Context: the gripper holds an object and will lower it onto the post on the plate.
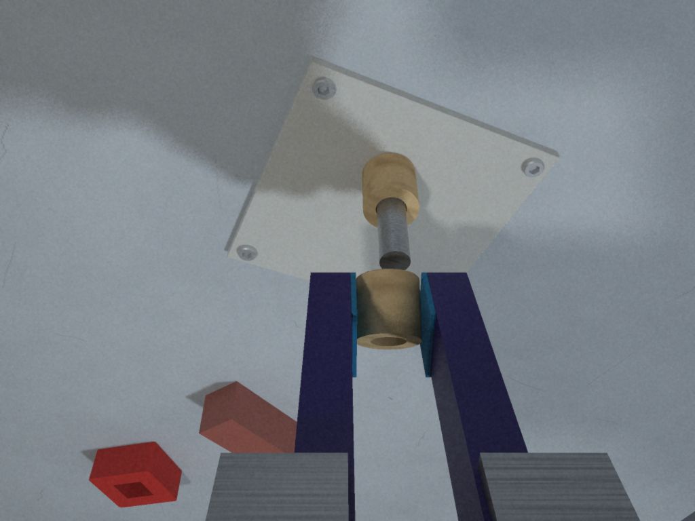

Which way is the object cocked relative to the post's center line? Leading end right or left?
right
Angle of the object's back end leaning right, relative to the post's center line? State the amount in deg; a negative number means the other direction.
-2
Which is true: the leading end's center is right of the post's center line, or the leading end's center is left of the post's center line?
left
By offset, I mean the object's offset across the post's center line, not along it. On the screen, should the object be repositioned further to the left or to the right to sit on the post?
It should be repositioned further to the right.
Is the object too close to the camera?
Yes.
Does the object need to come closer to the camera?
No.
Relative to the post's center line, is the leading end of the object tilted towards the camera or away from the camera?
towards
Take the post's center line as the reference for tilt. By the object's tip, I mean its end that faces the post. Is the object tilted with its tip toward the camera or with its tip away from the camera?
It's tilted 23° with its tip toward the camera.
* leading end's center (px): (387, 279)
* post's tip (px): (395, 262)
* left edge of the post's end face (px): (379, 263)
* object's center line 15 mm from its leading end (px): (388, 338)
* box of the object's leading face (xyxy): [355, 268, 419, 289]
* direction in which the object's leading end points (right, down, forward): [0.01, -0.93, 0.37]
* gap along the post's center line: 7 mm
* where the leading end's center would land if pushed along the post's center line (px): (386, 258)
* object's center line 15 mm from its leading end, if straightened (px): (390, 326)
